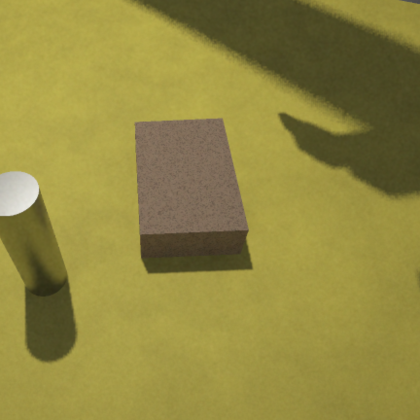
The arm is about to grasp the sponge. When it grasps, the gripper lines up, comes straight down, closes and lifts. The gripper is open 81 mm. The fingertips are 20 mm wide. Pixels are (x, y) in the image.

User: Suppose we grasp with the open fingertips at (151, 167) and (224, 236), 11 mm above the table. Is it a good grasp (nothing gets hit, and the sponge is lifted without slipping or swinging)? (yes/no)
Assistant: no
